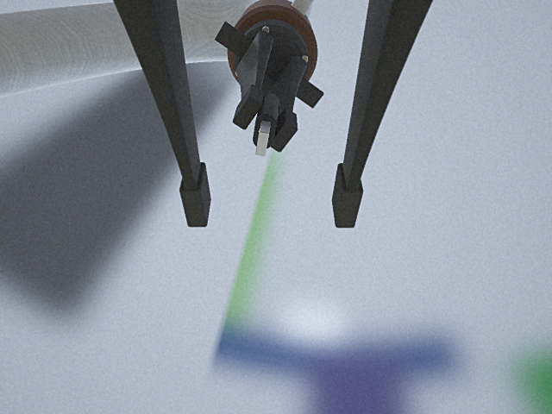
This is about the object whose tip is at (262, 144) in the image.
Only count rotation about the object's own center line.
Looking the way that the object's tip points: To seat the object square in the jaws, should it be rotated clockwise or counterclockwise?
counterclockwise

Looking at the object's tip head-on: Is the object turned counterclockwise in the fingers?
yes

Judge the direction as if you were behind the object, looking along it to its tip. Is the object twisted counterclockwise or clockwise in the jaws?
clockwise

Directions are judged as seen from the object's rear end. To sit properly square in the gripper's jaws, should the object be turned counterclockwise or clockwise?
counterclockwise
